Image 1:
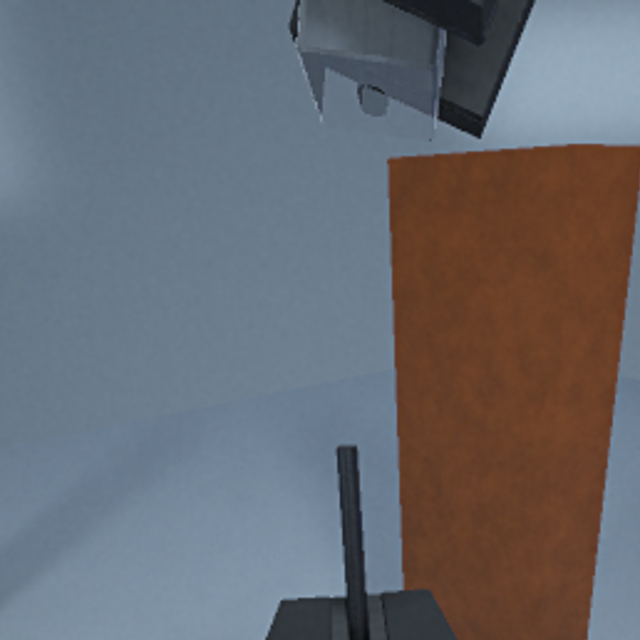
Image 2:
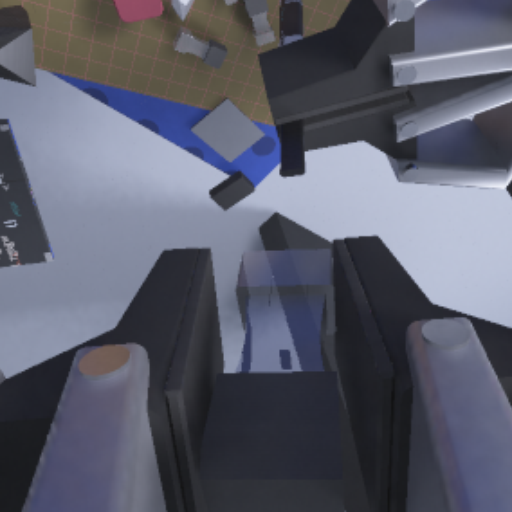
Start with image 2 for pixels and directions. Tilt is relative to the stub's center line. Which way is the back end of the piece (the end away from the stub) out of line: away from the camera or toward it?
Toward it
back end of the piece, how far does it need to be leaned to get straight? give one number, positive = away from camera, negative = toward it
+9°
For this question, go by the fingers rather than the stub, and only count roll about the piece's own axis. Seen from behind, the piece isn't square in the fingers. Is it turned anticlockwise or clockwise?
anticlockwise
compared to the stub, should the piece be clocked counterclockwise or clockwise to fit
counterclockwise
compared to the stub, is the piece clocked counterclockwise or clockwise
clockwise
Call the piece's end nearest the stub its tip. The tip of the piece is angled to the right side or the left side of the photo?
It is angled to the right side.
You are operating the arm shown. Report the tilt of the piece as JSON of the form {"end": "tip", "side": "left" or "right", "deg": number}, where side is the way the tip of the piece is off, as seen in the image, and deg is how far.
{"end": "tip", "side": "right", "deg": 3}
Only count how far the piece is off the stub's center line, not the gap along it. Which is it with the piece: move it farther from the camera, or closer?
Move it farther from the camera, 4 mm.
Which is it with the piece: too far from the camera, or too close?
Too close to the camera, 4 mm.
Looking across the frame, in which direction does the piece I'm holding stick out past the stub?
To the left.
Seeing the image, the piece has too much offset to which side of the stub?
The left
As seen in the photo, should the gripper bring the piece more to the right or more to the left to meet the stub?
It should bring it more to the right.
